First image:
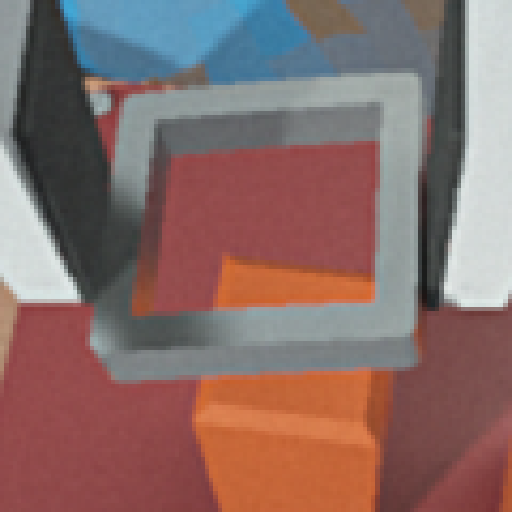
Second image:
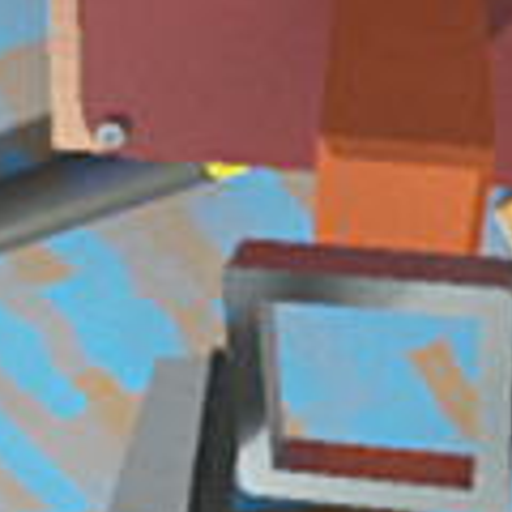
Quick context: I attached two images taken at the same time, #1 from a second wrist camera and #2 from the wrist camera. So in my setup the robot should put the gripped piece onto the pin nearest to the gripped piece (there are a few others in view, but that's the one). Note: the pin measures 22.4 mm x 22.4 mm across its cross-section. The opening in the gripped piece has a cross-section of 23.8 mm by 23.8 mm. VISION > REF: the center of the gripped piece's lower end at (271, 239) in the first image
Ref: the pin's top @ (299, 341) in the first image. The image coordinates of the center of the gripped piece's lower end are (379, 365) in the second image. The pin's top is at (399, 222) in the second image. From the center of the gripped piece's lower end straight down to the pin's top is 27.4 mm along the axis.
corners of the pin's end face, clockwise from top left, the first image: (236, 264), (385, 283), (363, 423), (210, 403)
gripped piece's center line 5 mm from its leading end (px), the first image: (261, 213)
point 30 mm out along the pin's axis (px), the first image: (290, 232)
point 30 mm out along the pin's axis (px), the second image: (397, 383)
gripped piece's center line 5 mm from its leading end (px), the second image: (371, 391)
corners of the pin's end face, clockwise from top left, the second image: (332, 158), (479, 170), (461, 283), (323, 272)
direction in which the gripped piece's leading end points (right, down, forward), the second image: [0.15, -0.54, 0.83]
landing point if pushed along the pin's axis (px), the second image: (383, 220)
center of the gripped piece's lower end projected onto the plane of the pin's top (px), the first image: (282, 338)
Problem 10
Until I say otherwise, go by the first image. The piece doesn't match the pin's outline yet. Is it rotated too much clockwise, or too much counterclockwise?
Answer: It's rotated too much counterclockwise.
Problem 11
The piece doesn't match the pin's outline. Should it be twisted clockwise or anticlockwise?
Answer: clockwise
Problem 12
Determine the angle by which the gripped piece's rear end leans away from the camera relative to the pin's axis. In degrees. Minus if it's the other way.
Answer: +8
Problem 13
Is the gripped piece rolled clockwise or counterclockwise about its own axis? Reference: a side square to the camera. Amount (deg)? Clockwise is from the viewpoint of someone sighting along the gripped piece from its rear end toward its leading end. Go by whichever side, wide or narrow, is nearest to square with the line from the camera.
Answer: clockwise, 20 deg
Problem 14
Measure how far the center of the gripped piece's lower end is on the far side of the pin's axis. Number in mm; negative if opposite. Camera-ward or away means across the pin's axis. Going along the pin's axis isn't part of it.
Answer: +0.6
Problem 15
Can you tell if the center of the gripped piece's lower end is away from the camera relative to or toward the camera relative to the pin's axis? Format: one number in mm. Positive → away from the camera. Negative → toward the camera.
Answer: +0.6
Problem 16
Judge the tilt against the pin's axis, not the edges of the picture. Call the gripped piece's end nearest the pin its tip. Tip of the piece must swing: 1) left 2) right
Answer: 1
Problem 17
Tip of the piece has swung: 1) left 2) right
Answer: 2
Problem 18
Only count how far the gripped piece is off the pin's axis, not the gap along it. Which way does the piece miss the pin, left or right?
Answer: left
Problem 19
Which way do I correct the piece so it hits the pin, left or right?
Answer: right
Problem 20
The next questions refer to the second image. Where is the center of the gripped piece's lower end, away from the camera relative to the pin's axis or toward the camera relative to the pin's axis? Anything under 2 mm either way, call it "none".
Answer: none
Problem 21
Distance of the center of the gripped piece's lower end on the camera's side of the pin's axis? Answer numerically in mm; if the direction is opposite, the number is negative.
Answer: +0.3
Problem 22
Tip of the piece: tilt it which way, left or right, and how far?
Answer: 9° to the left
